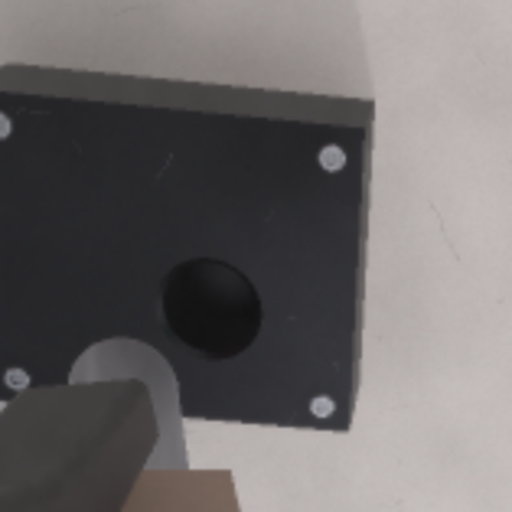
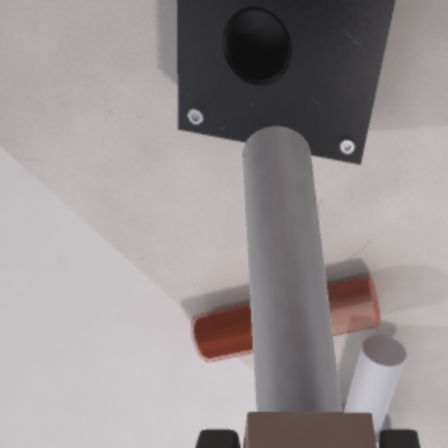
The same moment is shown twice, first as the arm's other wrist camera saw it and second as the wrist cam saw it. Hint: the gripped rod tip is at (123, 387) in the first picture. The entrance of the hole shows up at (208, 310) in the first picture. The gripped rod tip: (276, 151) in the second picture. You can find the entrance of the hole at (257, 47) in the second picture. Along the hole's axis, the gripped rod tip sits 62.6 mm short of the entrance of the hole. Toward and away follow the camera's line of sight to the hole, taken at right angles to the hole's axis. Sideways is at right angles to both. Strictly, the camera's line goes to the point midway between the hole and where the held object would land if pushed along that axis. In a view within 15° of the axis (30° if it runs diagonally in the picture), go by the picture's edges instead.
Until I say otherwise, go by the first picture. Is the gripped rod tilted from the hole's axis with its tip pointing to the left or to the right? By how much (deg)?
7 degrees left

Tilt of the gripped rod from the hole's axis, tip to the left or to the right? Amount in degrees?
7 degrees left

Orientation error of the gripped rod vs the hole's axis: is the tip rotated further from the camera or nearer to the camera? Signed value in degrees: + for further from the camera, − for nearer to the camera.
14

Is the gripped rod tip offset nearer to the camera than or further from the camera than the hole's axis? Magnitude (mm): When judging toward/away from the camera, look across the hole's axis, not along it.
8.3 mm nearer
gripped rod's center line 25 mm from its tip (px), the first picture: (123, 434)
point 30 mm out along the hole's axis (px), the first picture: (176, 369)
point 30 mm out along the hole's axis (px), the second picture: (246, 89)
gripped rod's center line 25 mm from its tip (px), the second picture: (283, 235)
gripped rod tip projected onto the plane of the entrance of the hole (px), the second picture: (292, 51)
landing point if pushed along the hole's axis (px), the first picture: (202, 257)

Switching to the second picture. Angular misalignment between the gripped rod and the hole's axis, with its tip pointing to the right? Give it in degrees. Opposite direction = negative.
-10

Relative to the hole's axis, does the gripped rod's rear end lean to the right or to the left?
right
